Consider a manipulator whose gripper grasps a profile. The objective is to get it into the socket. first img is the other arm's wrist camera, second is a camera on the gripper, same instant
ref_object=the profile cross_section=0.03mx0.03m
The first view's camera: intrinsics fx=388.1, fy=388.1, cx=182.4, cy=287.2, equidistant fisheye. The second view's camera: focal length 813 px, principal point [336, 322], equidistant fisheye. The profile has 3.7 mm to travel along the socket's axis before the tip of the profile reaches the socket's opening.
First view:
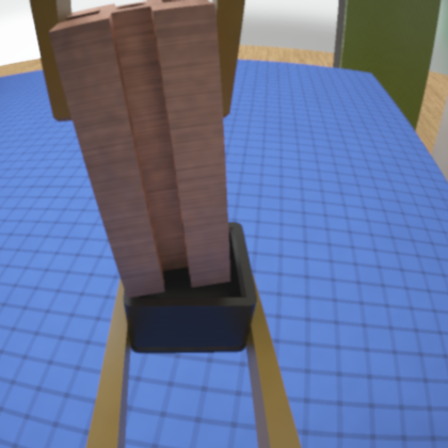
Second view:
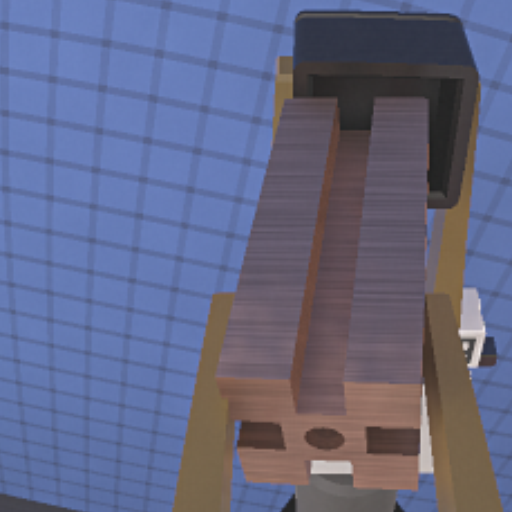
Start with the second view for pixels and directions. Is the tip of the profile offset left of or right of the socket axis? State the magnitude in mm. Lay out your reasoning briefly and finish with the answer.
Leading end at [359, 155], socket at [381, 139]
Gap along the axis ≈ 3.7 mm
Pushed straight in, it lands at [358, 145]
Its miss has a component of 23.4 px left
Scale that way ≈ 4.49 px/mm
Offset = 23.4 / 4.49 = 5.2 mm
Final answer: left, 5.2 mm
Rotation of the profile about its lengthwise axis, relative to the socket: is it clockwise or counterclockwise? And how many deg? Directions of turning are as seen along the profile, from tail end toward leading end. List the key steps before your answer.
Across its leading end, its midline runs from [292, 155] to [427, 156]
Matched to the socket, that would run from [291, 149] to [427, 161]
So it's rolled about 6° counterclockwise
Final answer: counterclockwise, 6°
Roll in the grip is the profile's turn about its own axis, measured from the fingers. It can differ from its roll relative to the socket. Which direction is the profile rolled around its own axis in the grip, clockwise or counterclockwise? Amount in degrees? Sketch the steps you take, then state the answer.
Across its leading end, its midline runs from [292, 155] to [427, 156]
Square in the fingers, that would run from [291, 149] to [427, 161]
So it's rolled about 6° counterclockwise
Final answer: counterclockwise, 6°
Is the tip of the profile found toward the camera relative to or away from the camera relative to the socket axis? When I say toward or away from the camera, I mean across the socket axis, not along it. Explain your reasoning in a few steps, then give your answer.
The second view: leading end at [359, 155], socket at [381, 139]
The first view: leading end at [173, 253], socket at [188, 258]
Let g be the gap along the axis, d the offset away from the second view's camera, and s the offset to the right in the second view
s ≈ -5.2 mm
In the second view it looks 2.8 mm out along the axis: 0.58 g + 0.82 d + 0.02 s = 2.8
In the first view it looks 1.4 mm out along the axis: 0.73 g - 0.67 d + 0.13 s = 1.4
Solving: g = 3.7 mm, d = 0.9 mm
Final answer: away
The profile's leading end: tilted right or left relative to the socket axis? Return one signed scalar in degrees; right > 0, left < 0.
7
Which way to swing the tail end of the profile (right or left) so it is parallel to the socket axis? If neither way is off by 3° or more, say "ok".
right
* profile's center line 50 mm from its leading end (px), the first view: [146, 101]
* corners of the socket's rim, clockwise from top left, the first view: [143, 229], [231, 229], [242, 294], [138, 295]
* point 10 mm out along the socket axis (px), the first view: [189, 234]
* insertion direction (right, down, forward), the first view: [-0.01, 0.68, 0.74]
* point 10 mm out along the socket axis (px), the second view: [384, 166]
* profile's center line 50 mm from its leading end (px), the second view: [338, 327]
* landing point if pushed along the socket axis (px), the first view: [173, 262]
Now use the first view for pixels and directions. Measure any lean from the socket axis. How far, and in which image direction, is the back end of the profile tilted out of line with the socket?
7° to the left
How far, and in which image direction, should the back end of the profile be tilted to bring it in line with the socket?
7° to the right
